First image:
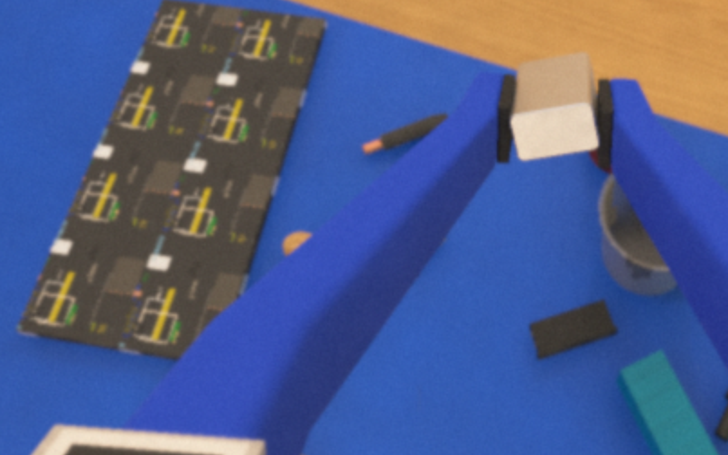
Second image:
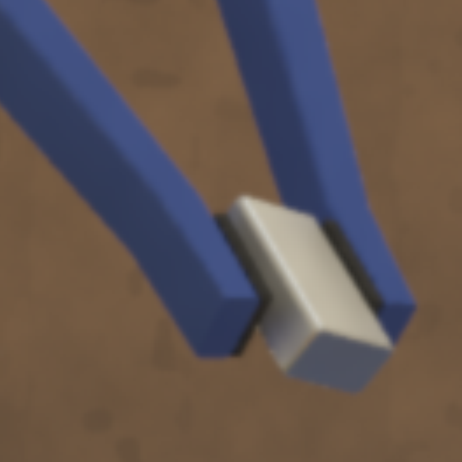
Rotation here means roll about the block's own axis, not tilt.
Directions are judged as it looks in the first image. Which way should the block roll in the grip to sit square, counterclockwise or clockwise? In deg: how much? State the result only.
13.1° clockwise

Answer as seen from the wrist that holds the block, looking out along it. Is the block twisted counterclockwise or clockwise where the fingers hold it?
counterclockwise

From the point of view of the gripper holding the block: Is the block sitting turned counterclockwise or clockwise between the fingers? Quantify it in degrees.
13.1° counterclockwise

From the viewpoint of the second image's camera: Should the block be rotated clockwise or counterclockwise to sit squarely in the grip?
counterclockwise
